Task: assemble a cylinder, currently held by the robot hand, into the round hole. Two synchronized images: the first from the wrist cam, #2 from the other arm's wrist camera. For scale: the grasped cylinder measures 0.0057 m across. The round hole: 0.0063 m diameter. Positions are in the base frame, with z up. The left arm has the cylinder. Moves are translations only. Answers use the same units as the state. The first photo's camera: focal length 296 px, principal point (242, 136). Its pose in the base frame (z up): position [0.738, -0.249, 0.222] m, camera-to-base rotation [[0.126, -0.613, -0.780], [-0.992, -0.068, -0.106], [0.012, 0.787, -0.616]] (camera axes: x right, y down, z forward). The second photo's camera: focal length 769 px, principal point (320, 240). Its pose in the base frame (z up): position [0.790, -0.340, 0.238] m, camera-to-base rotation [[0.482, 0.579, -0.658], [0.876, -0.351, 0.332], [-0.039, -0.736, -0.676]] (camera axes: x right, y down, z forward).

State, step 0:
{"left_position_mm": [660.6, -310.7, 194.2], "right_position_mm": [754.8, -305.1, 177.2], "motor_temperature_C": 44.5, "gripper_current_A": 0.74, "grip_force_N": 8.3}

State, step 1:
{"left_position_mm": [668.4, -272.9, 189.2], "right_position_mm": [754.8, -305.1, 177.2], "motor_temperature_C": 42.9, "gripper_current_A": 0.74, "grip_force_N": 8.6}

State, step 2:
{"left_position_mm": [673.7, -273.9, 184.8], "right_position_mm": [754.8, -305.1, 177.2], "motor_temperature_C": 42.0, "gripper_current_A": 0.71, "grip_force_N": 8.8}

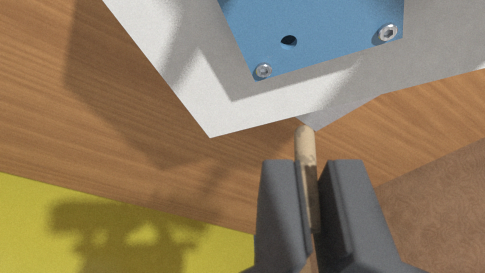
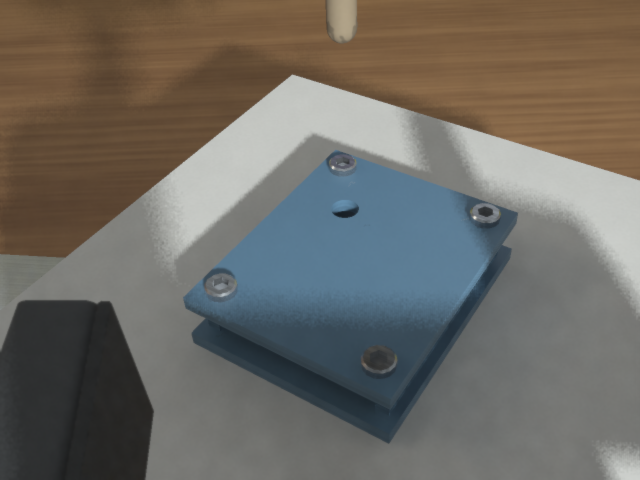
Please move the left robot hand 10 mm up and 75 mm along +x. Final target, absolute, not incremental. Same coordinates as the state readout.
[748.7, -273.9, 194.8]

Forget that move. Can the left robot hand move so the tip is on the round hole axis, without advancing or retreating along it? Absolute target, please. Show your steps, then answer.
Now at [673.7, -273.9, 184.8]
Move by [-0.1, -0.2, 0.0]
x: 673.7 - 0.1 = 673.6
y: -273.9 - 0.2 = -274.1
z: 184.8 + 0.0 = 184.8
So: [673.6, -274.1, 184.8]
